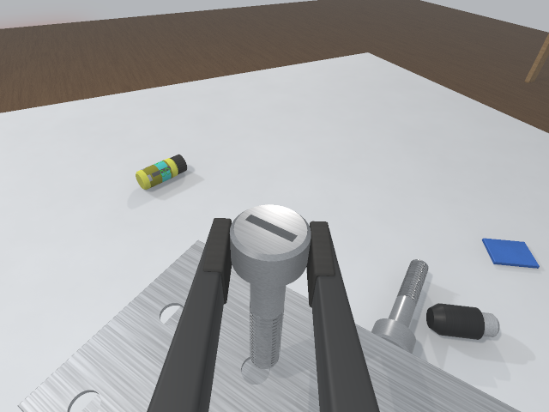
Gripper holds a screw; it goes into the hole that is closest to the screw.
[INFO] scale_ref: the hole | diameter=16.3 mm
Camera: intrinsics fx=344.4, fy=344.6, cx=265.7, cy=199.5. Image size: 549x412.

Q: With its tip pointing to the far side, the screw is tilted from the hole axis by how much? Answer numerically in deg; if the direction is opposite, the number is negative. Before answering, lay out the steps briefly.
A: Tip at (264, 355)
50 mm back along its center line: (267, 297)
If it were straight, that would be at (266, 301)
The difference has a component of 4.2 px to the far side
At about 1.96 px/mm, that's 4.2 / 1.96 = 2.1 mm
Its upper end leans asin(2.1 / 50) = 2° that way, so its tip points to the near side
So: -2
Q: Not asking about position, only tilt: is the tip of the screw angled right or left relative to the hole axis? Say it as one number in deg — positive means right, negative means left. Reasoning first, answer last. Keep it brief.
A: Tip at (264, 355)
50 mm back along its center line: (267, 297)
If it were straight, that would be at (266, 301)
The difference has a component of 1.3 px right
At about 2.26 px/mm, that's 1.3 / 2.26 = 0.6 mm
Its upper end leans asin(0.6 / 50) = 1° that way, so its tip points left
So: -1
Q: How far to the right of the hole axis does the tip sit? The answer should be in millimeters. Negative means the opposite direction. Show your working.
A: Tip at (264, 355), hole at (255, 369)
Gap along the axis ≈ 17.9 mm
Pushed straight in, it lands at (264, 370)
Its miss has a component of 8.9 px right
Scale that way ≈ 1.76 px/mm
Offset = 8.9 / 1.76 = 5.1 mm
So: 5.1
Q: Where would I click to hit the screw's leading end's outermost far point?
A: (264, 342)
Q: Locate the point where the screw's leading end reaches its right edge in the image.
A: (278, 355)
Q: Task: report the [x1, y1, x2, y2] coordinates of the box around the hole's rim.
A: [241, 355, 269, 384]
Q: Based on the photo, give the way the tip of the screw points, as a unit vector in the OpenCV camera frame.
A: [-0.03, 0.79, 0.61]
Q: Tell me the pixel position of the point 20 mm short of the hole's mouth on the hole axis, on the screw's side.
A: (255, 352)
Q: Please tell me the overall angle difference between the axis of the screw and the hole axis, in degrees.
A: 3
